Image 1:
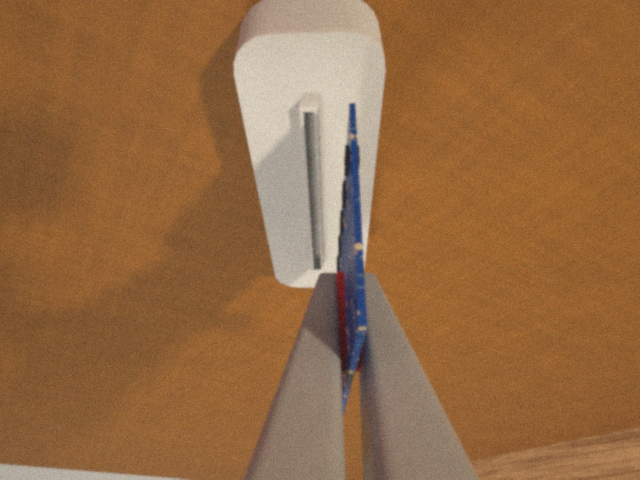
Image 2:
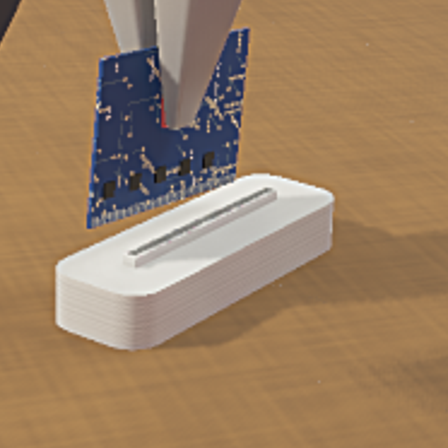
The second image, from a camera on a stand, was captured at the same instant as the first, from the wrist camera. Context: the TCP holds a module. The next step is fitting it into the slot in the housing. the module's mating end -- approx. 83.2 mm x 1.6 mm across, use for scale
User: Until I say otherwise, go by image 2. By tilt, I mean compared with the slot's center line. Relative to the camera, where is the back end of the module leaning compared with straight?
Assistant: Away from the camera
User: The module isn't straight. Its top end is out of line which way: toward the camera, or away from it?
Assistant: away
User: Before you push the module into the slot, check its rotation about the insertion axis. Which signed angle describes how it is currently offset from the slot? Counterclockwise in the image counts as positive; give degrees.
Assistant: -2°
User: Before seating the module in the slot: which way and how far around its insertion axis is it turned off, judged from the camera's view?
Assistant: clockwise 2°
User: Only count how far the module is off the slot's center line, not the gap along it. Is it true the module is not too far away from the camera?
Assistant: Yes
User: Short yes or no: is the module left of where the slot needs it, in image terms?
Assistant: Yes
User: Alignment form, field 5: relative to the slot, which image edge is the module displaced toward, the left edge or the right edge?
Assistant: Left edge
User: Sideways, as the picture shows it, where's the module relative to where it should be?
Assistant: Too far left
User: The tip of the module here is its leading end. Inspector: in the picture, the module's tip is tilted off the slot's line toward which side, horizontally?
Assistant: Left
